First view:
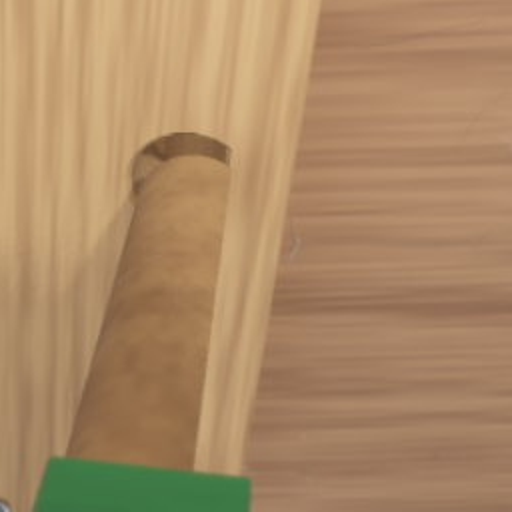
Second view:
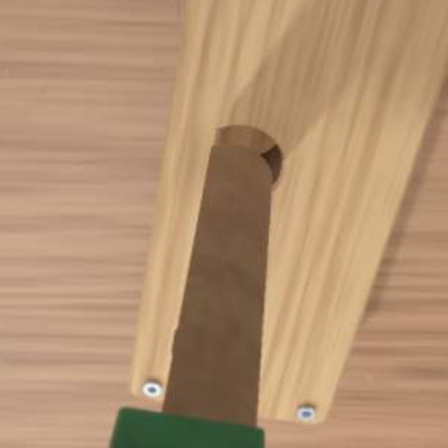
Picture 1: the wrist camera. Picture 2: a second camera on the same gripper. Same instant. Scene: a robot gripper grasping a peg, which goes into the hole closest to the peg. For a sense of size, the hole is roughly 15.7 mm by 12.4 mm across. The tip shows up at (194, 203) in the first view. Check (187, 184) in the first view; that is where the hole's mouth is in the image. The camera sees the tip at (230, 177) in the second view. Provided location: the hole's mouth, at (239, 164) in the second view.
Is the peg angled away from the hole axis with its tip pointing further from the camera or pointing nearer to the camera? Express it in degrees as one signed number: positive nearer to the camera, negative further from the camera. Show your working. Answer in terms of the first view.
If it were straight, the peg would be seen about 38° from end-on
It's seen about 33° from end-on
Its tail end leans 38 - 33 = 5° nearer to the camera, so its tip points further from the camera
Answer: -5

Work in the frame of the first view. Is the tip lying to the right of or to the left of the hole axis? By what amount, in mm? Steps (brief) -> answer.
Tip at (194, 203), hole at (187, 184)
Gap along the axis ≈ 4.4 mm
Pushed straight in, it lands at (197, 184)
Its miss has a component of 9.8 px to the right
Scale that way ≈ 7.35 px/mm
Offset = 9.8 / 7.35 = 1.3 mm
Answer: right, 1.3 mm
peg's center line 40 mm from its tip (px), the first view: (153, 431)
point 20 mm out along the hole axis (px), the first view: (169, 286)
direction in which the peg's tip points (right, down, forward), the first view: [0.01, -0.39, 0.92]
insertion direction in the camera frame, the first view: [0.02, -0.47, 0.88]
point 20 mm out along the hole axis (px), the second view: (230, 232)
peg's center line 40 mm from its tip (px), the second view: (202, 369)
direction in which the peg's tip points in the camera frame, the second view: [0.03, -0.54, 0.84]
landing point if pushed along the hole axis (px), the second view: (232, 164)

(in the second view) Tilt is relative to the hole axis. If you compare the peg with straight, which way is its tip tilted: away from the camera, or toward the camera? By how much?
Toward the camera, 5 degrees
